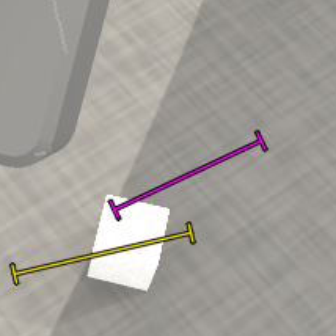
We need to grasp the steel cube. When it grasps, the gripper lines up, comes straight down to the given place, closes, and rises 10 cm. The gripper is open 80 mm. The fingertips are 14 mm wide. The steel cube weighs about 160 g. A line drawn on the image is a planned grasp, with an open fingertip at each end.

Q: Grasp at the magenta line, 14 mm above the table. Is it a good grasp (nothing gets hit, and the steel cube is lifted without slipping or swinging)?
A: No.
